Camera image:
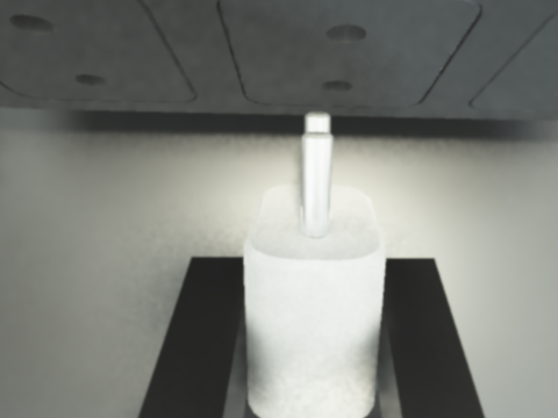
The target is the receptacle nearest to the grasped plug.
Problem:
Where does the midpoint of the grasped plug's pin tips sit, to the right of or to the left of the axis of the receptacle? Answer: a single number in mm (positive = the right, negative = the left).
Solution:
-3.5

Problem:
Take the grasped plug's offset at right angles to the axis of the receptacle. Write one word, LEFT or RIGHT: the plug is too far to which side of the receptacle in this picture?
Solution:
LEFT

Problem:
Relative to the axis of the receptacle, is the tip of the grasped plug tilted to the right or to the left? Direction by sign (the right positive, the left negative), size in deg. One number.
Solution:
1

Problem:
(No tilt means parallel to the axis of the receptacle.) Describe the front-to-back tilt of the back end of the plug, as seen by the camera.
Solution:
Leaning away from the camera

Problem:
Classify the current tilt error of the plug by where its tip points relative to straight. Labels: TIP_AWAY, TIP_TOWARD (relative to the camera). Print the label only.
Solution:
TIP_TOWARD

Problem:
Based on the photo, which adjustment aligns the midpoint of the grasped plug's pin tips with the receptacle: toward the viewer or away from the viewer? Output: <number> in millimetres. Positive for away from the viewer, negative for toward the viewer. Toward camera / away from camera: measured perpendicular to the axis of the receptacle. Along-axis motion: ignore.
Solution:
-6.1

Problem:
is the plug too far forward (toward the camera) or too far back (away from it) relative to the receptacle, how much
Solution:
too far back, 6.1 mm
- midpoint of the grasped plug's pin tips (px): (317, 122)
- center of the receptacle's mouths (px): (341, 63)
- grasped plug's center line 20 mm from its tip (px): (315, 239)
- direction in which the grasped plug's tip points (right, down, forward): [0.03, -0.93, -0.37]
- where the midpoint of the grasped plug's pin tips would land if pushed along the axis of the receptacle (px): (318, 79)
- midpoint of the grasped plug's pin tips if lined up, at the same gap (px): (340, 110)
